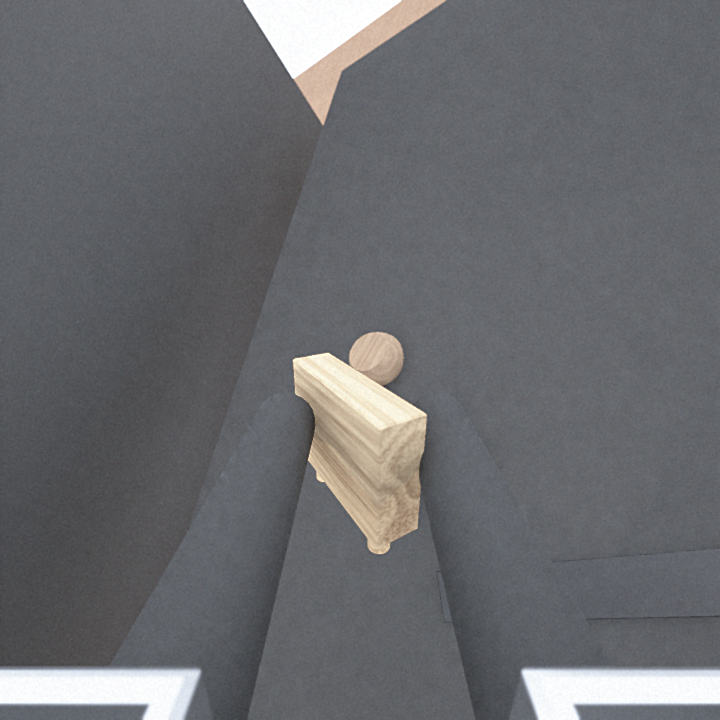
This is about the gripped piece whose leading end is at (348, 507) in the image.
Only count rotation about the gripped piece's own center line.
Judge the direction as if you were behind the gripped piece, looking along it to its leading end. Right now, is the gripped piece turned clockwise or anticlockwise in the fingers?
anticlockwise

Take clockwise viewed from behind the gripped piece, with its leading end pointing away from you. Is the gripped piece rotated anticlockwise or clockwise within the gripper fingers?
anticlockwise
